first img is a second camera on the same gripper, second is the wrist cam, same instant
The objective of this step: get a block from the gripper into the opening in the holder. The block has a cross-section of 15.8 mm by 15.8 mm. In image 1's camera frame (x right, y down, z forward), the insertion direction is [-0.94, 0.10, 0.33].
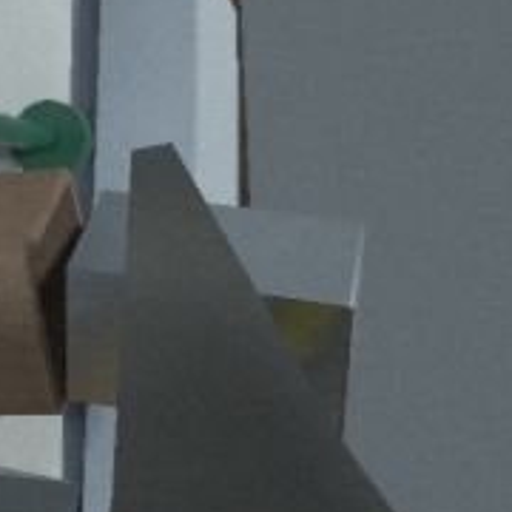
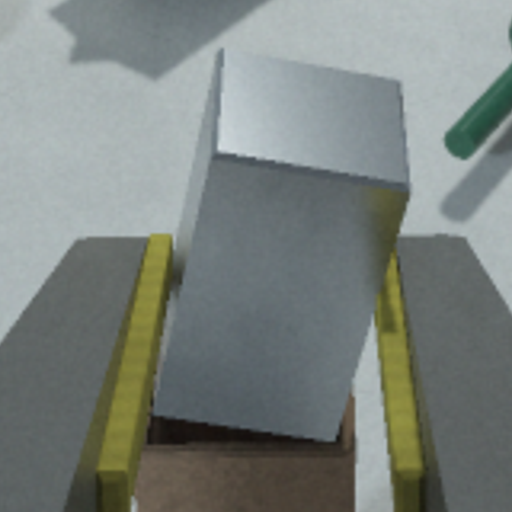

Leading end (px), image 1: [80, 291]
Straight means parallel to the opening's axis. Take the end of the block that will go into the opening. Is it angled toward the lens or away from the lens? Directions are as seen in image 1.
Toward the lens
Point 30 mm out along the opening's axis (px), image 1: [355, 274]
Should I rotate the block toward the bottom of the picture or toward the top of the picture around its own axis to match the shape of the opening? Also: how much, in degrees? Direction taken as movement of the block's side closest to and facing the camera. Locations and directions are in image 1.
0 degrees
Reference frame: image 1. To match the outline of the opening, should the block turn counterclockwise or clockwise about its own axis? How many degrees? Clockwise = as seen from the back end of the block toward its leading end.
0 degrees
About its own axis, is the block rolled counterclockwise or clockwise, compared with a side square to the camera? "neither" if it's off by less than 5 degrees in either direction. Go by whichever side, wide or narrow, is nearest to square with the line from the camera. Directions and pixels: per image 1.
Counterclockwise
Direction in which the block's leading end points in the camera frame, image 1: [-0.96, -0.10, 0.26]
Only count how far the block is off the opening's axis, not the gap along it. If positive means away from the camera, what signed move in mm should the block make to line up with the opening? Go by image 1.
+0.8 mm
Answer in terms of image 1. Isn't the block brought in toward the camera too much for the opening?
Yes
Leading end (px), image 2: [245, 369]
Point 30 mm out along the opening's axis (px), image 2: [238, 98]
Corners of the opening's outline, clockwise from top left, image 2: [158, 317], [337, 316], [340, 442], [146, 444]
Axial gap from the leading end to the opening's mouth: 1.7 mm
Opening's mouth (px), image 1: [66, 287]
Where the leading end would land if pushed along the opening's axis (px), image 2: [245, 384]
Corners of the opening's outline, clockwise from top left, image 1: [69, 179], [100, 312], [64, 401], [29, 259]
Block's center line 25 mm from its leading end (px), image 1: [323, 326]
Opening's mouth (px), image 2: [245, 377]
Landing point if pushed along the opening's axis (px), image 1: [64, 292]
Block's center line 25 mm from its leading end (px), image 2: [304, 144]
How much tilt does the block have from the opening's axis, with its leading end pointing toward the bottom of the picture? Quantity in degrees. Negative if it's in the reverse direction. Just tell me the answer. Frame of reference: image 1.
-11
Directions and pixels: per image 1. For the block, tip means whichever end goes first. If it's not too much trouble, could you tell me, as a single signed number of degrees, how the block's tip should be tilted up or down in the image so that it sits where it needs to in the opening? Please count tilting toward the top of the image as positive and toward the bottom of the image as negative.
-11°
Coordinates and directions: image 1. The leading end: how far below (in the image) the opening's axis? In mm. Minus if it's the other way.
0.5
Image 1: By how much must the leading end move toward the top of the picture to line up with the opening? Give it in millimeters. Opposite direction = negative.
0.5
